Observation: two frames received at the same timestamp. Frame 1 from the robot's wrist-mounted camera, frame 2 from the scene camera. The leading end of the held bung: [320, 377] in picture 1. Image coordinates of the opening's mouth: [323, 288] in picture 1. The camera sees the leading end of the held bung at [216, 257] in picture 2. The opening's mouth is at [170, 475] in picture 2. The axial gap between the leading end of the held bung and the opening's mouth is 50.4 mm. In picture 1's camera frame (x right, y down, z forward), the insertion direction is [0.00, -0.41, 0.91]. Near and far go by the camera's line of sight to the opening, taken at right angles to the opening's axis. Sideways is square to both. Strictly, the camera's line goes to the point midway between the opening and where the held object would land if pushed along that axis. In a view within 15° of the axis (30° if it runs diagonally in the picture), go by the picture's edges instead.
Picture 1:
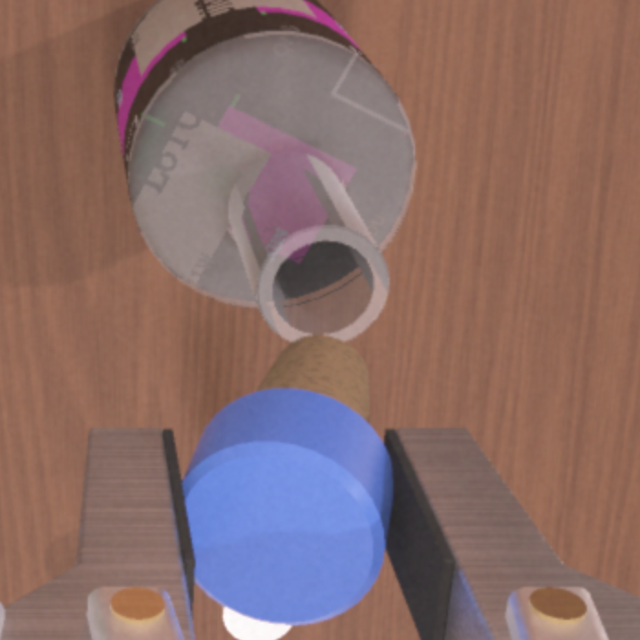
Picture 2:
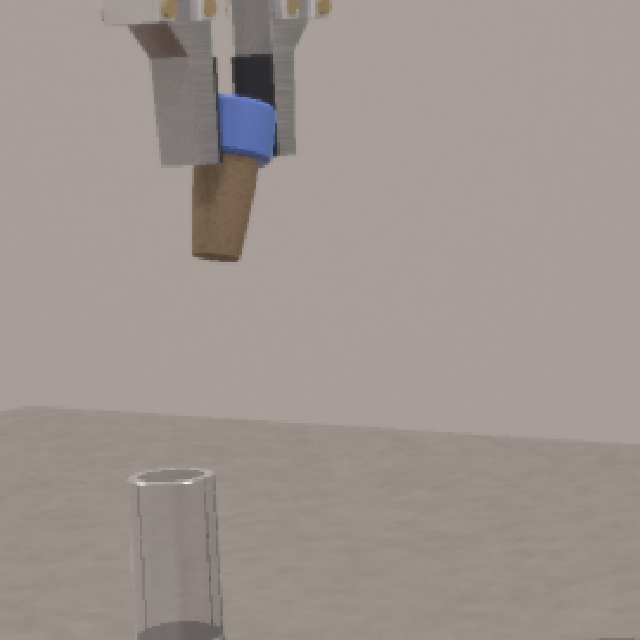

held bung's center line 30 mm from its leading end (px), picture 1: [285, 503]
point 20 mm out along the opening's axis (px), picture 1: [347, 342]
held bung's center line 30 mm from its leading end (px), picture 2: [229, 134]
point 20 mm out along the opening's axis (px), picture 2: [165, 390]
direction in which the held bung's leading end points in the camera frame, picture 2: [-0.10, 0.96, -0.25]
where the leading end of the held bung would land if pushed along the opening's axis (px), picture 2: [228, 469]
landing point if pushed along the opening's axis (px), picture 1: [262, 231]

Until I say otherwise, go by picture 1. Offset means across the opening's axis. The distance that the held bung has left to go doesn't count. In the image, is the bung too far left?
Yes

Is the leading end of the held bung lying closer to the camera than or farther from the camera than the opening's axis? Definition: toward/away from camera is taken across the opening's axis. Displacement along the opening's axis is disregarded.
closer
